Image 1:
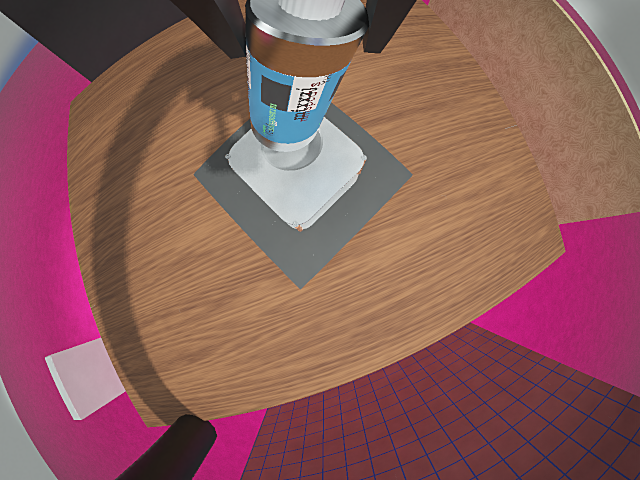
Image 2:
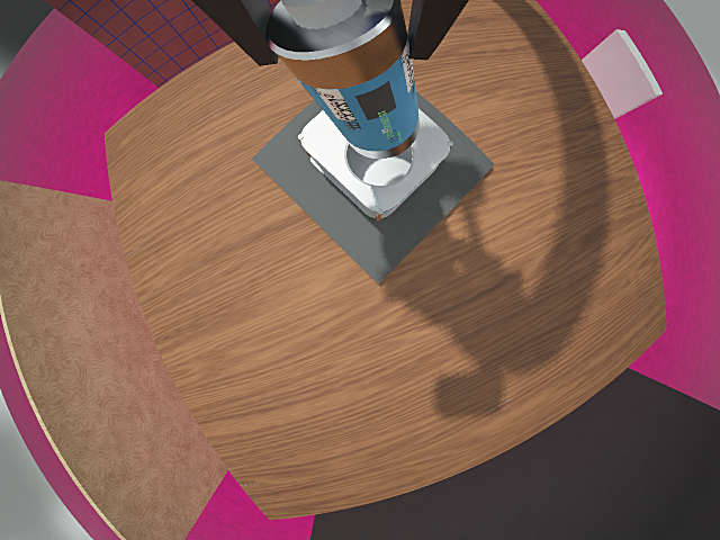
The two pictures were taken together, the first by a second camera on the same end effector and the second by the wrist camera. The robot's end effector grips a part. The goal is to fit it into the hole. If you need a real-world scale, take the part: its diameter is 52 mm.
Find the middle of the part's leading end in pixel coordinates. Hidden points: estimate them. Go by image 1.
[284, 122]
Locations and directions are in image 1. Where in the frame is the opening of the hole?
[291, 141]
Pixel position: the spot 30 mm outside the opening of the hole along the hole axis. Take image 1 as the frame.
[287, 126]
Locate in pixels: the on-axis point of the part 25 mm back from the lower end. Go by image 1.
[287, 105]
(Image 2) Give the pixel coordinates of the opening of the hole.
[379, 153]
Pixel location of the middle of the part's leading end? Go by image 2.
[382, 125]
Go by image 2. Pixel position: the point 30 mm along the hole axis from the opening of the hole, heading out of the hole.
[381, 140]
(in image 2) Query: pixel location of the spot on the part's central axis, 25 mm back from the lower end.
[375, 108]
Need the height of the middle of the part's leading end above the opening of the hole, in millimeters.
46.0
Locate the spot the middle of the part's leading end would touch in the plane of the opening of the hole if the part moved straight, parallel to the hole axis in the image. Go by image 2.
[379, 148]
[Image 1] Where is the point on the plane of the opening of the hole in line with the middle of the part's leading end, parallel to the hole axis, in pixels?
[291, 145]
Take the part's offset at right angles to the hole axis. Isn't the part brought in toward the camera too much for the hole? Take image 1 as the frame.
Yes
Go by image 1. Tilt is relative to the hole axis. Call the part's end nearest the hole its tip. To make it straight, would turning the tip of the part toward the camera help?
Yes
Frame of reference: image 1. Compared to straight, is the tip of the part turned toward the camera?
No
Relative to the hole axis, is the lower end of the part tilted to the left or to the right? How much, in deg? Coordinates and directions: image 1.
12° left
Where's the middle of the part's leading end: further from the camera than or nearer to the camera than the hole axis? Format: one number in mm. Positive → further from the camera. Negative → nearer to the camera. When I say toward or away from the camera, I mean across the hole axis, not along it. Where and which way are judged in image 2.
4.6
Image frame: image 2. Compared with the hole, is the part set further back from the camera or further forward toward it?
Further back
